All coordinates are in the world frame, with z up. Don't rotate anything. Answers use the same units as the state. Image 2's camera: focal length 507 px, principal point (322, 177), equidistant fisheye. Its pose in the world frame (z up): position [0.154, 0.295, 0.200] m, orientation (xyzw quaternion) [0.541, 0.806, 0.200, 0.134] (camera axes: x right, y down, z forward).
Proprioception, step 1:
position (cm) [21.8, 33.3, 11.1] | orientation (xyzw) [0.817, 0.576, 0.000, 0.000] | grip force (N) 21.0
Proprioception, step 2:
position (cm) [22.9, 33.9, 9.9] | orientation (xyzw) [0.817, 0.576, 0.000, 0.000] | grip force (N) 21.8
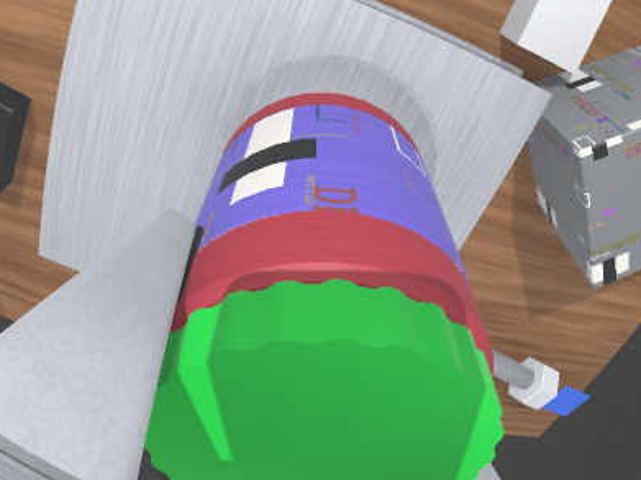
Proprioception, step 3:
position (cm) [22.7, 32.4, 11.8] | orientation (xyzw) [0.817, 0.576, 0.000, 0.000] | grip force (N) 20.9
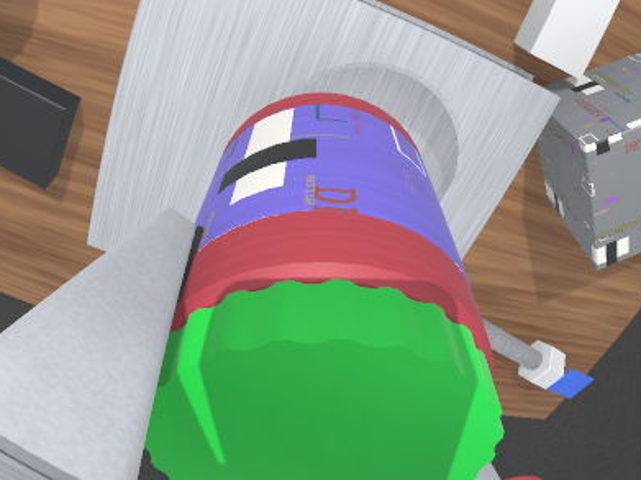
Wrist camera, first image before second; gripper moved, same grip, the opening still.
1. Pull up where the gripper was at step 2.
[22.9, 33.9, 9.9]
